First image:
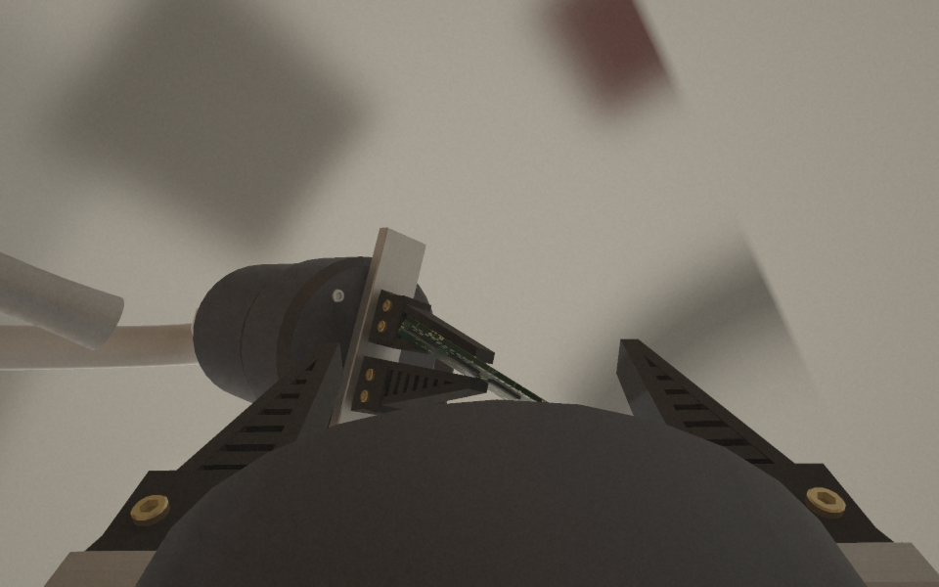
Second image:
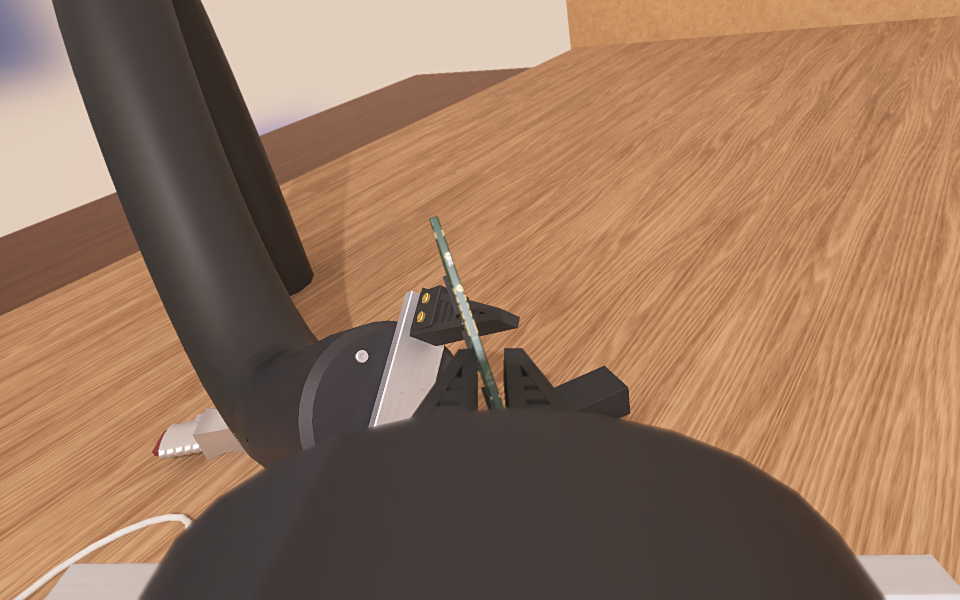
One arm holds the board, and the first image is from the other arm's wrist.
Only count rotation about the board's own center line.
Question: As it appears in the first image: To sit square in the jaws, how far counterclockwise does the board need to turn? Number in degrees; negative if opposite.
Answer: 18
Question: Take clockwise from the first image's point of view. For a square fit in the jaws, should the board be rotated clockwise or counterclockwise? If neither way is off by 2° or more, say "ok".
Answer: counterclockwise
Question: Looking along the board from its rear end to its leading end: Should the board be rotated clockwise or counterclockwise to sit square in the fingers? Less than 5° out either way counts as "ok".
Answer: clockwise
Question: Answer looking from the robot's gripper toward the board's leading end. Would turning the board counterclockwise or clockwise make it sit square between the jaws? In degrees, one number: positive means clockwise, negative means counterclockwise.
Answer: 18
